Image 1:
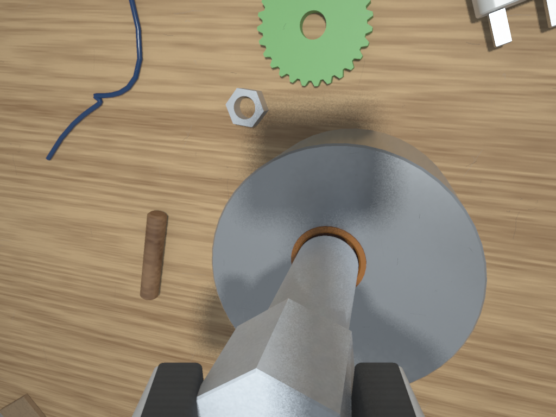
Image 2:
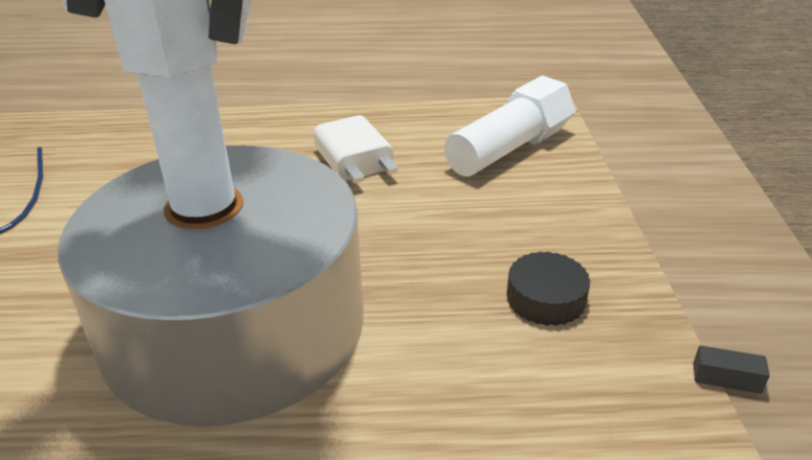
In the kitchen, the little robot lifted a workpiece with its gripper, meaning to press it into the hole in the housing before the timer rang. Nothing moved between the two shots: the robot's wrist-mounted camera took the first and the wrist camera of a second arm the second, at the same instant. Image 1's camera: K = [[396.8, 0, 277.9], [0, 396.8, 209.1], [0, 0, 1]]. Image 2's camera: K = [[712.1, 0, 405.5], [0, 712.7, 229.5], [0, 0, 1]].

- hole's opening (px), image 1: [327, 262]
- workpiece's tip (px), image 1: [326, 264]
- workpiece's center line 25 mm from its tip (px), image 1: [317, 292]
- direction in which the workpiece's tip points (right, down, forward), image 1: [0.25, -0.29, 0.92]
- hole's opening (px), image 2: [203, 204]
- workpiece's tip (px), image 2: [202, 198]
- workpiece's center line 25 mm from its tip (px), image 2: [191, 147]
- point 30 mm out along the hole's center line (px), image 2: [190, 143]
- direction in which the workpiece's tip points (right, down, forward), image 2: [0.01, 0.80, 0.60]
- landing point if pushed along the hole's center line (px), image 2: [203, 204]
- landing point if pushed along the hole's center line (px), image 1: [327, 262]
